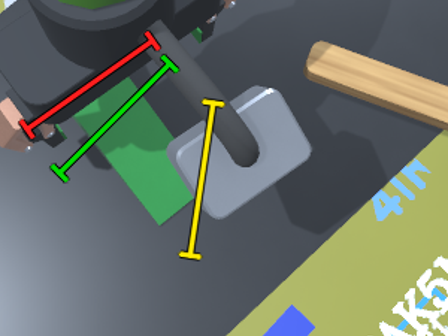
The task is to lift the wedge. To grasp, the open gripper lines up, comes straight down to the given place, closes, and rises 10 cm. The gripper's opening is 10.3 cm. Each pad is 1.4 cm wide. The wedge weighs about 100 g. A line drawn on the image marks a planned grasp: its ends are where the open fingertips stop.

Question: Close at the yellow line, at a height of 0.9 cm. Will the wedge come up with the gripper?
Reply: No
